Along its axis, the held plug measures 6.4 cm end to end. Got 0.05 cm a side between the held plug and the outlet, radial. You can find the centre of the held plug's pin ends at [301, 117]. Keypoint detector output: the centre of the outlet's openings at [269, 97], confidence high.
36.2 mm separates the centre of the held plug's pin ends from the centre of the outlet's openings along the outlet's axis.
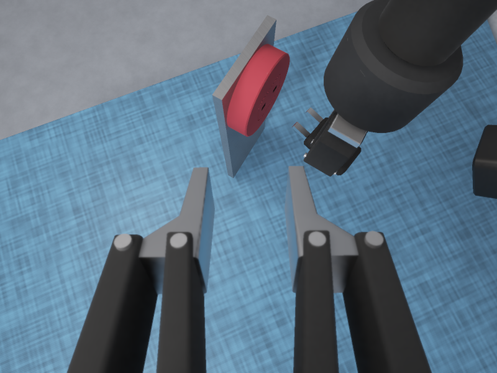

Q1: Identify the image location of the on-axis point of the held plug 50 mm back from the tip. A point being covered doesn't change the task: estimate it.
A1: [340, 153]

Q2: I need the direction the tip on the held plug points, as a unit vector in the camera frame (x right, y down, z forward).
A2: [-0.74, -0.68, -0.01]

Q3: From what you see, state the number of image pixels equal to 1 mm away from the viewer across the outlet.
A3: 0.2

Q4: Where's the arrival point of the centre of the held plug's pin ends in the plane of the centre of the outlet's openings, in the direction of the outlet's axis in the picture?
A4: [267, 99]

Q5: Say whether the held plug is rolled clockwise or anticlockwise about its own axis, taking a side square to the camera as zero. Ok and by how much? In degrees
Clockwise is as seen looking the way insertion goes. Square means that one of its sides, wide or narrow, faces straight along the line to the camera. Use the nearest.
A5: clockwise, 35°

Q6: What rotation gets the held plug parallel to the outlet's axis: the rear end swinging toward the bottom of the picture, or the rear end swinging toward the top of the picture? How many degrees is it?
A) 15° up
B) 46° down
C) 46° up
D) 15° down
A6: A

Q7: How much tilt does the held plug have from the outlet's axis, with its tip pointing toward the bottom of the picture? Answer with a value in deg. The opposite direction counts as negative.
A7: -15

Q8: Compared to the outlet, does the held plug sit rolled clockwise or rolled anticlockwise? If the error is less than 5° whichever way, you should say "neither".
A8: clockwise

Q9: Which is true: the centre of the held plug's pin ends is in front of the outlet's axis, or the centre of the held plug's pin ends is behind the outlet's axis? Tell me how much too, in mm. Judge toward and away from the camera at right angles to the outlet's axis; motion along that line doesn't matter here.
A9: Unclear from this view: somewhere between 7 mm in front and 13 mm behind. A closer look or another angle would help.

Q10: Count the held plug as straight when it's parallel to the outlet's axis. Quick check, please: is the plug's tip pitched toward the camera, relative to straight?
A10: Yes
